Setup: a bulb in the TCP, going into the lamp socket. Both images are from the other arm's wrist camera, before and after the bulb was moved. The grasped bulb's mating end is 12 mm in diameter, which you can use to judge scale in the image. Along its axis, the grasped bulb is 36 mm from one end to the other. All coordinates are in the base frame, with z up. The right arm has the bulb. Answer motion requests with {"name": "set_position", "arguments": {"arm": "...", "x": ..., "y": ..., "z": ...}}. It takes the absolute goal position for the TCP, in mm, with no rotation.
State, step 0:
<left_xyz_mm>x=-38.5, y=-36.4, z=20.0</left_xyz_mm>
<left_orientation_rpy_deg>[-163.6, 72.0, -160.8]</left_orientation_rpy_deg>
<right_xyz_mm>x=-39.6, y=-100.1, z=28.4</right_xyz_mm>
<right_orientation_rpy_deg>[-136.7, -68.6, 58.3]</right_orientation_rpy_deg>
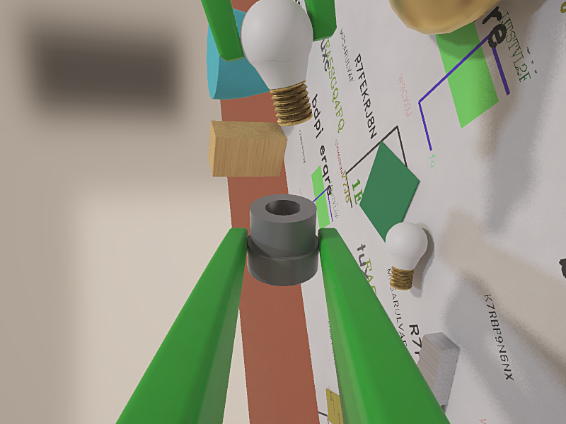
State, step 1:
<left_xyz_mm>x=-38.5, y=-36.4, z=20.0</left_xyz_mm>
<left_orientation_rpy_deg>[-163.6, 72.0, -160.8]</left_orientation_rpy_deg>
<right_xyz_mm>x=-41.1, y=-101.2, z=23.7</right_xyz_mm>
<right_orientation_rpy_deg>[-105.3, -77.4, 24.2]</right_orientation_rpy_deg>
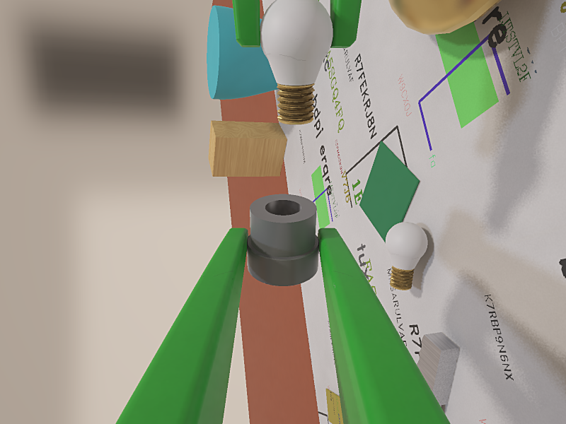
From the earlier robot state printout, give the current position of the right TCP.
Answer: x=-41.1, y=-101.2, z=23.7
